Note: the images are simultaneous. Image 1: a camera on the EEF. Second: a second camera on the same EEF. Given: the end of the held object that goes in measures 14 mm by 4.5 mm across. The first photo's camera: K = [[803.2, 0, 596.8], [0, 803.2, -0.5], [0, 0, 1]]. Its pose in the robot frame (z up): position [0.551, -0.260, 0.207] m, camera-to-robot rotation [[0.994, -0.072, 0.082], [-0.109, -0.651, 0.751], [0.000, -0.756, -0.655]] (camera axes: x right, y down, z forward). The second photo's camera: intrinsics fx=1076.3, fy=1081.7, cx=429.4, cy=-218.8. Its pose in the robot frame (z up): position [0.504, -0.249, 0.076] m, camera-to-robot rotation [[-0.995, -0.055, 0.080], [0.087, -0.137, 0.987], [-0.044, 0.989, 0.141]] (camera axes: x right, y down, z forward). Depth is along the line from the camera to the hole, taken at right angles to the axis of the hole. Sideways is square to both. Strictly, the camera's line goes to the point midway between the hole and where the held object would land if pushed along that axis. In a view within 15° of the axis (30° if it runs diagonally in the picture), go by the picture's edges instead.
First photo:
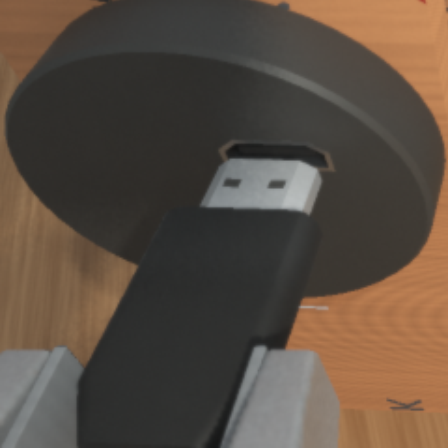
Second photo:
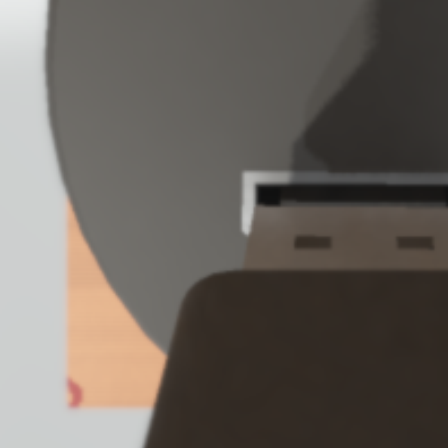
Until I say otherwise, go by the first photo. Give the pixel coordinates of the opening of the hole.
[275, 155]

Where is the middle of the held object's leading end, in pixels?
[269, 168]

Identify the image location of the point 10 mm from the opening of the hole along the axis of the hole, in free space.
[249, 214]

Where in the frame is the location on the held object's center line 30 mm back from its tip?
[177, 383]

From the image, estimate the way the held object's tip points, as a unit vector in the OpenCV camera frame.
[0.04, -0.65, 0.76]

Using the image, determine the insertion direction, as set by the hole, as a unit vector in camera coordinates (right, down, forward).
[0.04, -0.65, 0.76]

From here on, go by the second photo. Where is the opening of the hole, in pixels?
[363, 218]

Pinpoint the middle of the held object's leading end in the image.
[362, 237]

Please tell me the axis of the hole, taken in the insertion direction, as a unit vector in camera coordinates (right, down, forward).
[-0.06, -0.14, 0.99]

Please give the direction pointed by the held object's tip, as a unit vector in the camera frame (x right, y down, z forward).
[-0.06, -0.14, 0.99]

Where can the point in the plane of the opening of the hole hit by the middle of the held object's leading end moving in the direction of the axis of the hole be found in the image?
[362, 218]

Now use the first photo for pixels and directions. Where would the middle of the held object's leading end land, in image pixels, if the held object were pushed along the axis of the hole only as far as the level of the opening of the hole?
[275, 155]

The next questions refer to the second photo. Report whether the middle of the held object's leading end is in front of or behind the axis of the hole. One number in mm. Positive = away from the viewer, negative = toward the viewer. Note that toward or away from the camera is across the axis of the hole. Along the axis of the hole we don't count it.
0.0
